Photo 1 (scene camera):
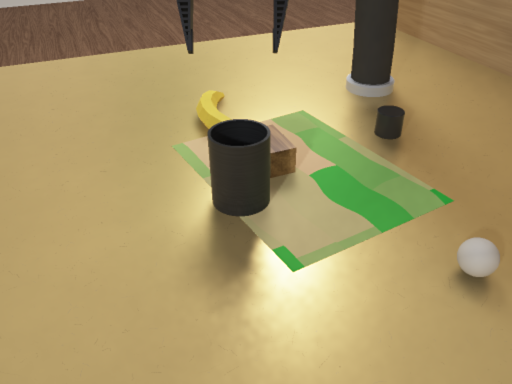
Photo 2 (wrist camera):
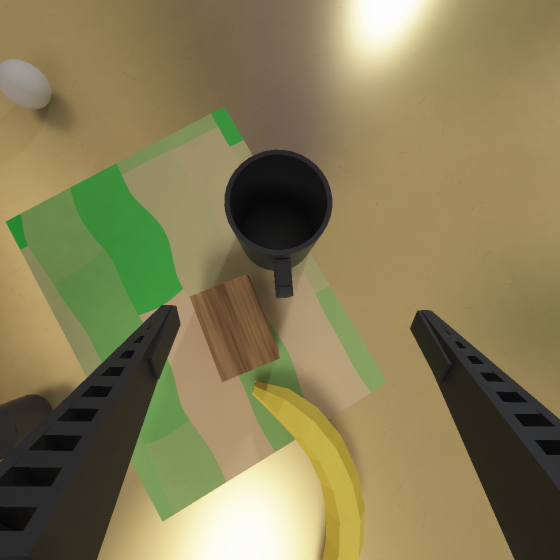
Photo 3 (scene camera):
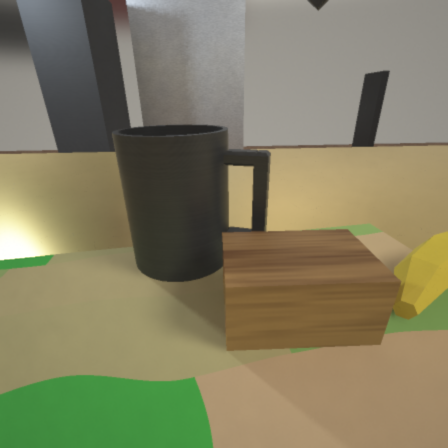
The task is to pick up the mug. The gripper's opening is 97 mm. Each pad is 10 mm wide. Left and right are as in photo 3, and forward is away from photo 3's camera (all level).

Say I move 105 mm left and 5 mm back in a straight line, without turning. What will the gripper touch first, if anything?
Nothing
